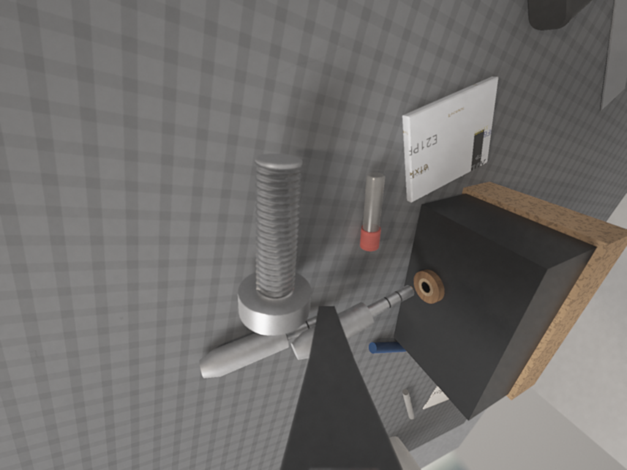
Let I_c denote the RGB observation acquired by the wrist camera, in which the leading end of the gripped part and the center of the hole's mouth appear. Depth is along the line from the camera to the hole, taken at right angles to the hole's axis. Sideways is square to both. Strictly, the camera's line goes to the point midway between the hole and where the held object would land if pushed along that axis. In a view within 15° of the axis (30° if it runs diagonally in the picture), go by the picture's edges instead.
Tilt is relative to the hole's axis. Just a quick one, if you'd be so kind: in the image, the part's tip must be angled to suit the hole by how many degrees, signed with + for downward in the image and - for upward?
+6°

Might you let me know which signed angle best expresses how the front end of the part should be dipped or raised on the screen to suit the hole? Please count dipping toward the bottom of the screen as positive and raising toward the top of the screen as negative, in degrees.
+6°

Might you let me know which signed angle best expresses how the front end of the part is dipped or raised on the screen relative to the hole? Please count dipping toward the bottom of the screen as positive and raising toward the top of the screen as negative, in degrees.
-6°

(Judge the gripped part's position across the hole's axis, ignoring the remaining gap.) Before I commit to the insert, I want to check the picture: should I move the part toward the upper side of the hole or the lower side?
Move it toward the lower side in the picture.

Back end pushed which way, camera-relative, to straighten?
Toward the camera.

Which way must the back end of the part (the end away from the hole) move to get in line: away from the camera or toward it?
Toward it
